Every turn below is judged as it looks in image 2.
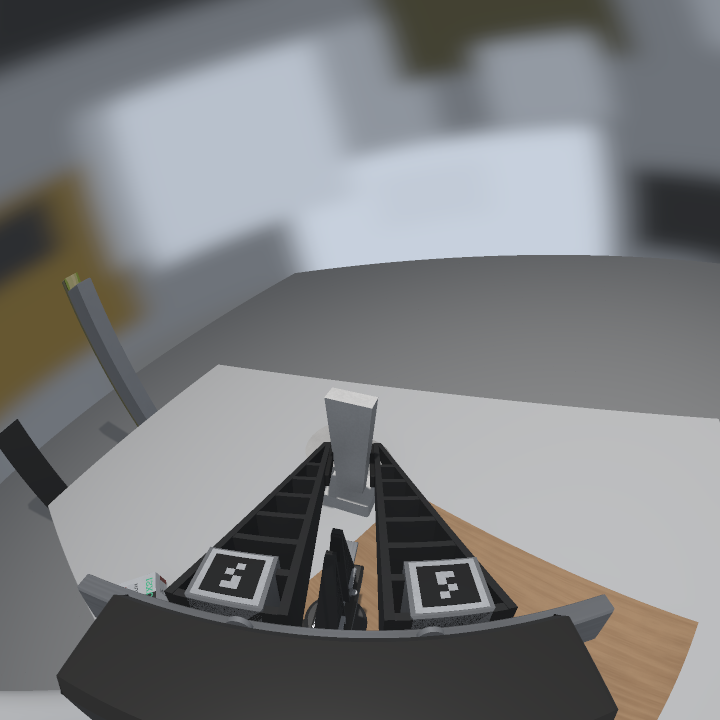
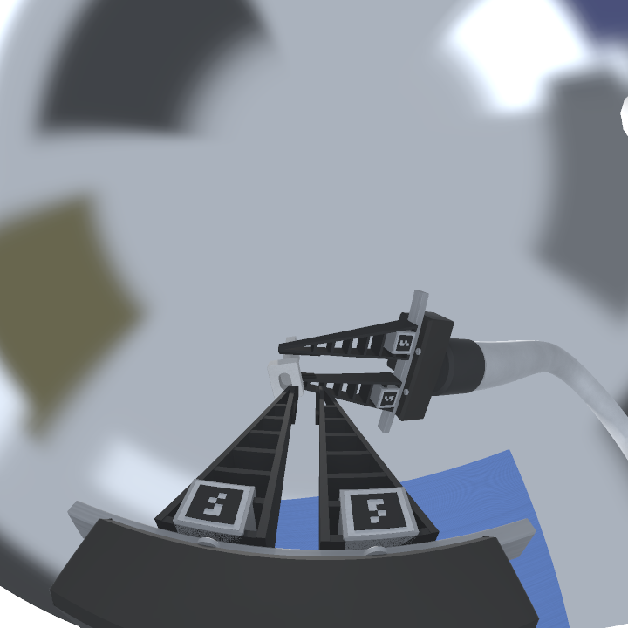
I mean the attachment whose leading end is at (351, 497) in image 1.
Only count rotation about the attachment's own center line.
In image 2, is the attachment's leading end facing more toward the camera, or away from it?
Toward
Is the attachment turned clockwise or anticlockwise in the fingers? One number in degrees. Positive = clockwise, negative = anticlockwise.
-19
